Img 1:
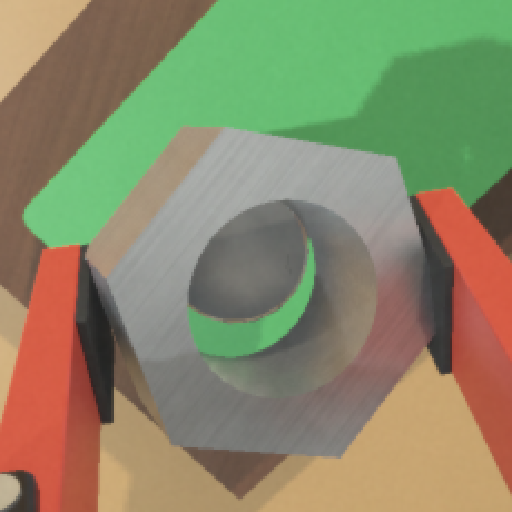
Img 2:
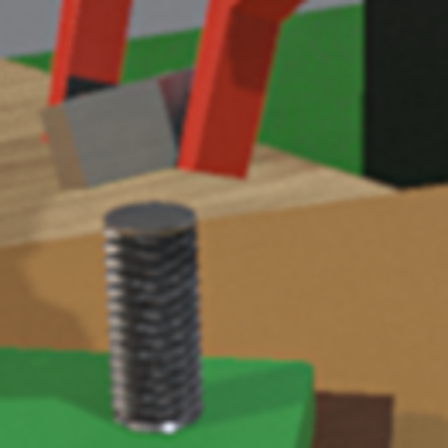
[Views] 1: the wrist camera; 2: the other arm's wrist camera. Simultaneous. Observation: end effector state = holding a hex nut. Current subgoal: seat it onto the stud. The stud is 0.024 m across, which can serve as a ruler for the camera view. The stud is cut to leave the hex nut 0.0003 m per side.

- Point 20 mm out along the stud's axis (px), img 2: (146, 134)
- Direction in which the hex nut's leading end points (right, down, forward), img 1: [-0.26, -0.15, 0.95]
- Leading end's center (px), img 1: (234, 273)
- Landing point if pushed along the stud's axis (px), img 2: (150, 214)
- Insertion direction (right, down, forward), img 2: [0.02, 0.93, 0.36]
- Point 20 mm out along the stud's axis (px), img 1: (235, 287)
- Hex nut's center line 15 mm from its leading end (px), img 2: (131, 107)
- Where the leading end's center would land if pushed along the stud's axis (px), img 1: (234, 254)
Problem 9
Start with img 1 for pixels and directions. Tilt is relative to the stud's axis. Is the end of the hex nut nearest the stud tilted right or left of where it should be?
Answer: left
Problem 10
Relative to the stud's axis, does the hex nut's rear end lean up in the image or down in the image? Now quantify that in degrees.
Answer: Up, 5.0°
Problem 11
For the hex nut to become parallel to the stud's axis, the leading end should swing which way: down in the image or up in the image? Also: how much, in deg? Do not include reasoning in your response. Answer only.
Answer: Up, 5.0°
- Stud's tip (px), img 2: (149, 214)
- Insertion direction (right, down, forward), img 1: [0.04, -0.24, 0.97]
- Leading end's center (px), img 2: (148, 168)
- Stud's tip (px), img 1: (234, 253)
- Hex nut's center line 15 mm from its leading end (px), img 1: (270, 292)
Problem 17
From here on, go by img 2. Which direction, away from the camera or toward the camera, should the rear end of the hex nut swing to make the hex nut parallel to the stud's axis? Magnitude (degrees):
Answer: Toward, 12.3°
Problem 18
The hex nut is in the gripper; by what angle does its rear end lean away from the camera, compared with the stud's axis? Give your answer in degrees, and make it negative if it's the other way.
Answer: 12.3
